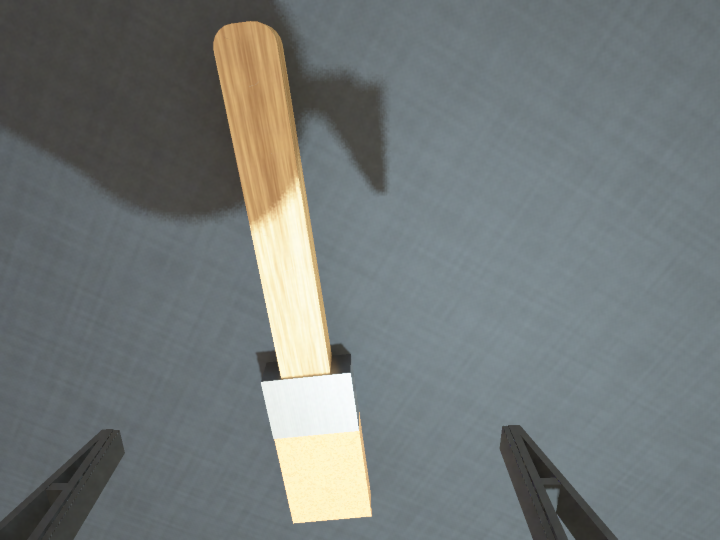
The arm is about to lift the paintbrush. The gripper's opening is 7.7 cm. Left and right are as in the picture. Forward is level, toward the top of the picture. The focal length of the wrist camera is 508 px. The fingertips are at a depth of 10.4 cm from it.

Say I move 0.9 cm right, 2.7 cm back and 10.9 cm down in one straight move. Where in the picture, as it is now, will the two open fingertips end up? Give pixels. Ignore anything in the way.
[265, 313] and [447, 311]

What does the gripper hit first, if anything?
The table

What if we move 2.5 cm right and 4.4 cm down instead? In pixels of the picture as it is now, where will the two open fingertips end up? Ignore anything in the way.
[278, 334] and [549, 331]

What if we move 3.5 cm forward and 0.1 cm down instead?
[92, 279] and [518, 275]

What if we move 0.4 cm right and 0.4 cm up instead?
[136, 453] and [525, 449]

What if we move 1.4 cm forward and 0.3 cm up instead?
[103, 392] and [511, 388]

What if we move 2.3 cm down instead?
[162, 376] and [475, 373]

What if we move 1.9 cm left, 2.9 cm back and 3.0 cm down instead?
[116, 450] and [392, 447]

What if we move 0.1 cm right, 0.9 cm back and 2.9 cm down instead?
[180, 392] and [473, 389]
